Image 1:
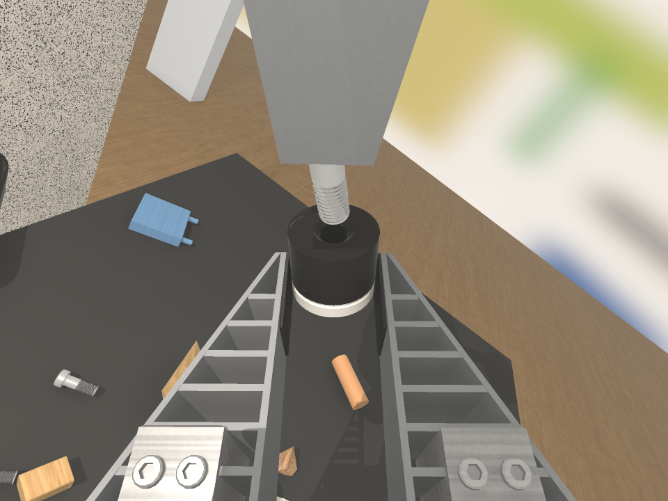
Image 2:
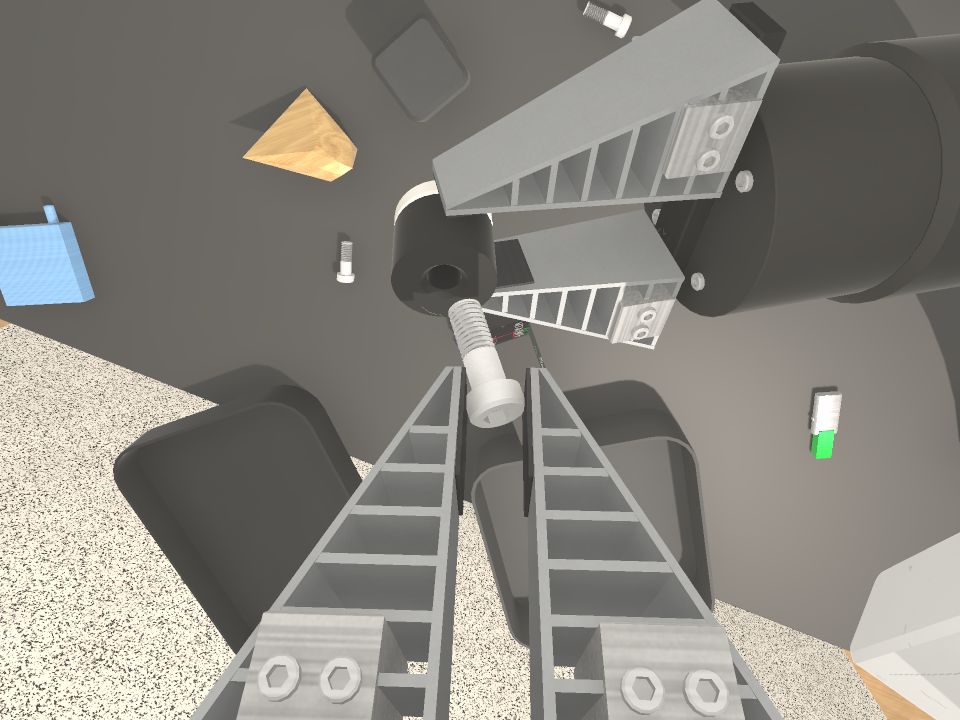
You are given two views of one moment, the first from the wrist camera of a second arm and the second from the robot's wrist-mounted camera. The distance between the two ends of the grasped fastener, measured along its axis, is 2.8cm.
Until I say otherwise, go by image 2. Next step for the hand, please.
Swing the grasped fastener's tail end 13° to the left and 6° nearer to the camera, pivoting on its leading end. Move the grasped fastener 0.0045 m to the left. Then push it straight in.
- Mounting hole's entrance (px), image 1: (333, 229)
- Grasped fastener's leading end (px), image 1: (334, 213)
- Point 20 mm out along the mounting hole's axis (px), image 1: (333, 165)
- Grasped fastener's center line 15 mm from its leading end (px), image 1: (327, 170)
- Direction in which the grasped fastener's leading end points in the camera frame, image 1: [0.10, 0.57, 0.82]
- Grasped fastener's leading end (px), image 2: (464, 308)
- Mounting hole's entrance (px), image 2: (444, 282)
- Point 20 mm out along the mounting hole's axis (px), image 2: (445, 347)
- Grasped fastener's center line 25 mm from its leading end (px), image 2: (494, 402)
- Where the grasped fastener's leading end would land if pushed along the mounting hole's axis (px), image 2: (462, 281)
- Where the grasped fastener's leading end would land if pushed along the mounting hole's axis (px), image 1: (334, 239)
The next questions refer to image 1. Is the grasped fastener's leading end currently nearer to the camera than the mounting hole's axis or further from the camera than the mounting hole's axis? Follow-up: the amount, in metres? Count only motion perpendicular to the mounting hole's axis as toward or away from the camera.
Nearer, 0.0045 m
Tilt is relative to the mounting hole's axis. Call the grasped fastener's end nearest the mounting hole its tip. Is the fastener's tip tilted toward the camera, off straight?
No.
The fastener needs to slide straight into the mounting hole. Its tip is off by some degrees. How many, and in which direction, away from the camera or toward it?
13 degrees, away from the camera.
